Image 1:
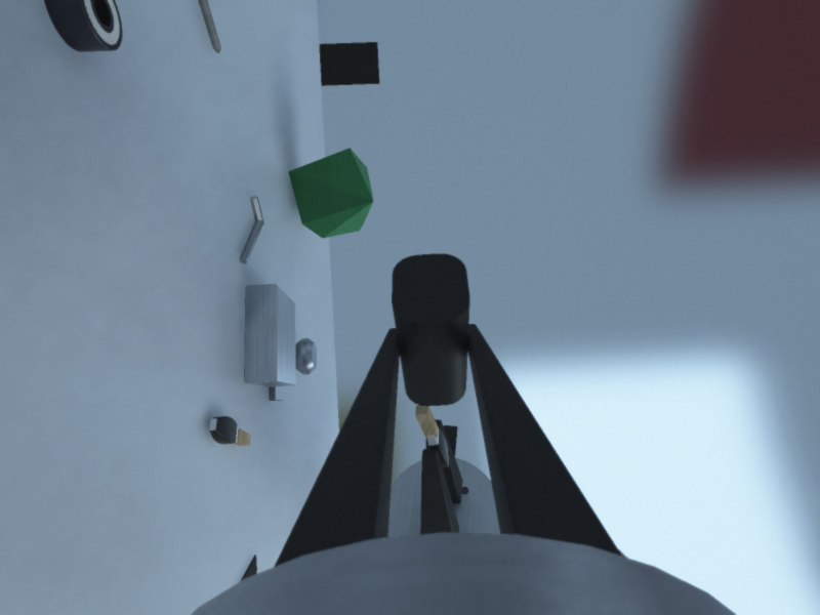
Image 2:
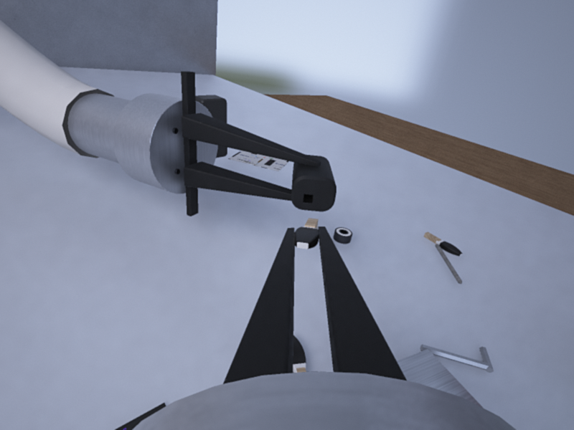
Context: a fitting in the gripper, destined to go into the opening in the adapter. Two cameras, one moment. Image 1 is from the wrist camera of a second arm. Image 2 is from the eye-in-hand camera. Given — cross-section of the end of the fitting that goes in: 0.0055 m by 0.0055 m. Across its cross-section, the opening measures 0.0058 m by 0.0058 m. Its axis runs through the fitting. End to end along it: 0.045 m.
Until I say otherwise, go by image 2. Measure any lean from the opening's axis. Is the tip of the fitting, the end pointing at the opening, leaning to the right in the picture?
Yes

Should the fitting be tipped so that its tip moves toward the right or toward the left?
Its tip should move toward the left.

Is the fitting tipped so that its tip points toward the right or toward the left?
Its tip points toward the right.

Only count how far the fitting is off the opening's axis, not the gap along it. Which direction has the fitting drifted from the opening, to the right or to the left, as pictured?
It has drifted to the right.

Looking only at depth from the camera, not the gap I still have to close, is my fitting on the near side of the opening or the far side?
It's on the far side.

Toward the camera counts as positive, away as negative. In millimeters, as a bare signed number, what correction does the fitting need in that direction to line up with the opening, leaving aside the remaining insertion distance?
4

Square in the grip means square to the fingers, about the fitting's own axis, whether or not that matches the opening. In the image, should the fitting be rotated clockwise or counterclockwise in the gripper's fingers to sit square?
counterclockwise

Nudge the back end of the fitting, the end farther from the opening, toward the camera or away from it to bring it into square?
Away from it
